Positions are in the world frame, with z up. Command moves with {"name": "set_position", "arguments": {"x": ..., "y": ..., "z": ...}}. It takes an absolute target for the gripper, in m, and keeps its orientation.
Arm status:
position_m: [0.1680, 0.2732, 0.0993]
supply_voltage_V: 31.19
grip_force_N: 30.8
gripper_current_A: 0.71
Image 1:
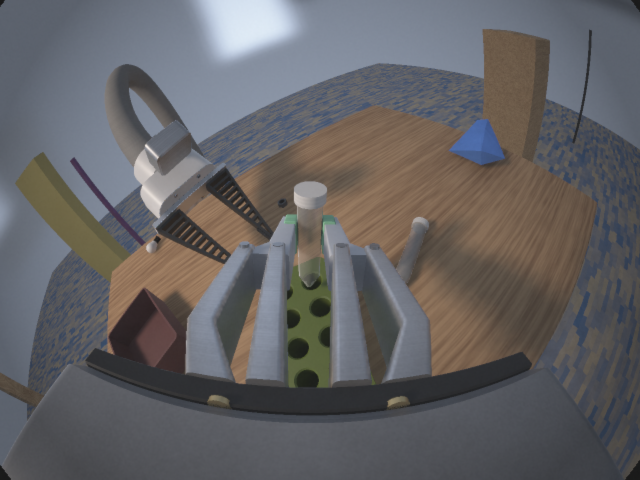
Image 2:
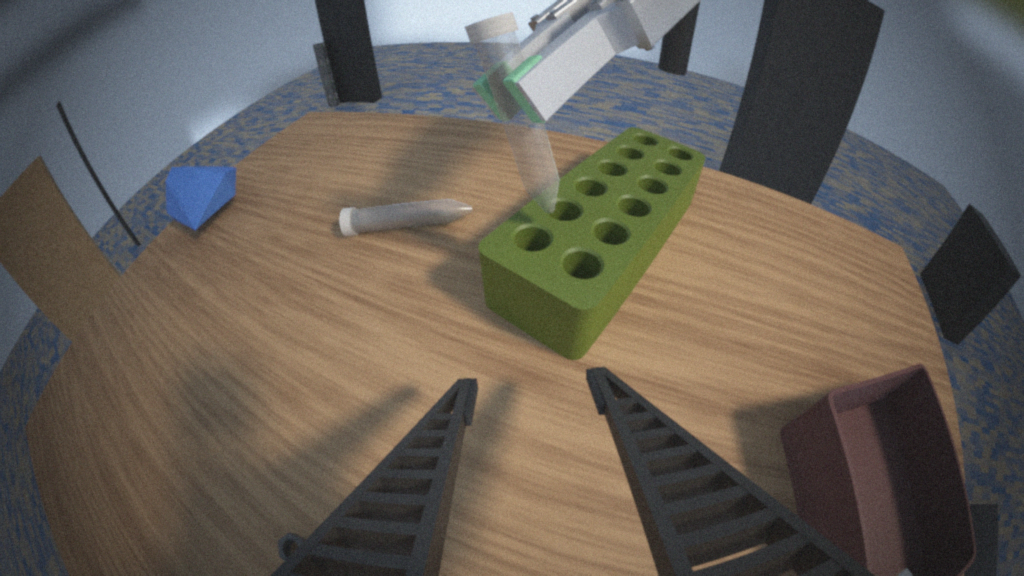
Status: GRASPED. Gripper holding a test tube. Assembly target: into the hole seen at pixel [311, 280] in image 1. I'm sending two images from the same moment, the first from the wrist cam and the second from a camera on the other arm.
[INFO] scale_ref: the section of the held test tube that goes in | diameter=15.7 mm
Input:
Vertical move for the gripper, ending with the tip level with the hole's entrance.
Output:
{"name": "set_position", "arguments": {"x": 0.1680, "y": 0.2732, "z": 0.0895}}

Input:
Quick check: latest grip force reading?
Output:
30.8 N
